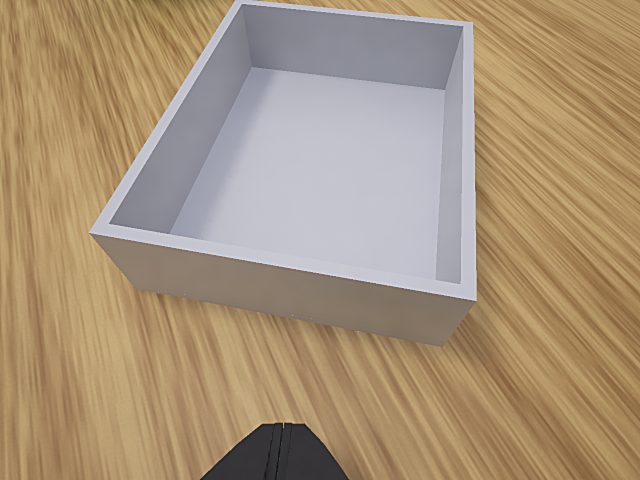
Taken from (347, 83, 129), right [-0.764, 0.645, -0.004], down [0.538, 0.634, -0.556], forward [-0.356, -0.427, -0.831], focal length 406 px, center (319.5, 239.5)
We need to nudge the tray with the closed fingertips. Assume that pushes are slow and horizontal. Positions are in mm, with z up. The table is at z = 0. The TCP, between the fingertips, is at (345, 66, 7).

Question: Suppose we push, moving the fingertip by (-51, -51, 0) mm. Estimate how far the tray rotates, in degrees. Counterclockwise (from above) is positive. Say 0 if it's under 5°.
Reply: 0

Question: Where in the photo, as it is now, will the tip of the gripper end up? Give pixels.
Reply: (310, 228)

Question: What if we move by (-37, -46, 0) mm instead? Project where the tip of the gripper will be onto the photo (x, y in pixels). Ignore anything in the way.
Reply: (287, 258)
